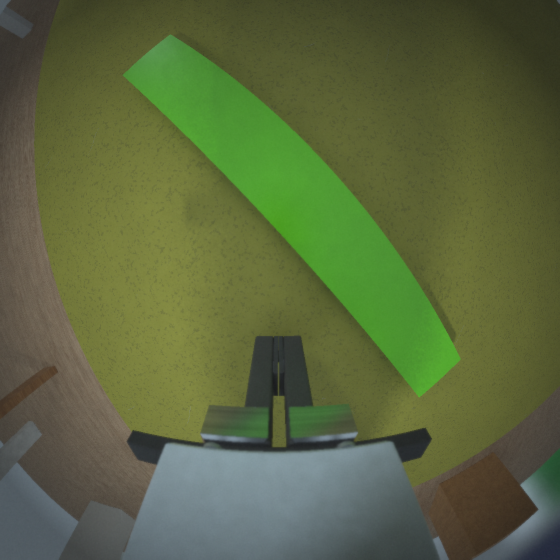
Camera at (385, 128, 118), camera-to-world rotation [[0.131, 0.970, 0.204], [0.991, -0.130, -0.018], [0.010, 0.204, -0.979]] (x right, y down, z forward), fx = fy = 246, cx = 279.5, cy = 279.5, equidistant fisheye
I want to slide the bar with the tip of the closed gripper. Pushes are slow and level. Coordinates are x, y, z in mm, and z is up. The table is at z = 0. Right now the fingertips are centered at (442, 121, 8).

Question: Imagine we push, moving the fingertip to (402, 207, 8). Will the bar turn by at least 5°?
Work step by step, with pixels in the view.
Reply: The push goes from (278, 346) to (433, 248).
In the view, it goes mostly right.
The center of mass is at (307, 205).
The push's line passes below the center of mass.
Pushing right, below the center of mass, turns it counterclockwise.
Answer: Yes.

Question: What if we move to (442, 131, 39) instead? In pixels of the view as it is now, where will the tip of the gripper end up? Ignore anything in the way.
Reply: (306, 380)

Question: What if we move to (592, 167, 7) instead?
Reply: (356, 484)

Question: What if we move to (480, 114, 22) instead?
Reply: (275, 422)

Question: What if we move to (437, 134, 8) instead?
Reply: (304, 335)
